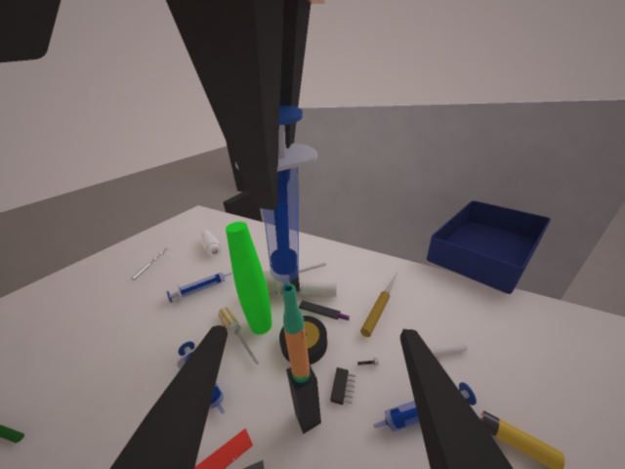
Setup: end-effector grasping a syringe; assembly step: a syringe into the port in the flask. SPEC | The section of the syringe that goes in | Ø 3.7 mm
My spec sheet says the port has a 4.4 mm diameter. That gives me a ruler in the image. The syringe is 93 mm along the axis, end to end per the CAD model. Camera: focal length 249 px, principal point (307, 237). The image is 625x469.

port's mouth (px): (288, 288)
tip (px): (285, 286)
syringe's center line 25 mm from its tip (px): (283, 256)
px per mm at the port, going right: 1.8
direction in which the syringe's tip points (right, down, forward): [-0.02, 0.75, 0.66]
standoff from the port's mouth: 1 mm
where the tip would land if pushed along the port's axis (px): (286, 288)
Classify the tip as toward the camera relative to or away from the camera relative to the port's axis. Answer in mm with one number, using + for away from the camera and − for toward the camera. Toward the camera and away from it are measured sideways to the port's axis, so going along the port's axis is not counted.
1
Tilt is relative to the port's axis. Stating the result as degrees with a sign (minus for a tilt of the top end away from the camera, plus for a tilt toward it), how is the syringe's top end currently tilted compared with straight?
+11°
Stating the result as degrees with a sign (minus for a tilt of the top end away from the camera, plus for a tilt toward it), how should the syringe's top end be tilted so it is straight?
-11°
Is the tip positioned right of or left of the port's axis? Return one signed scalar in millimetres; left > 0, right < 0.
1
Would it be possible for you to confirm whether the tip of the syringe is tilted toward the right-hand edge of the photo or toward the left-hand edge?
It is tilted toward the left-hand edge.
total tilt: 11°
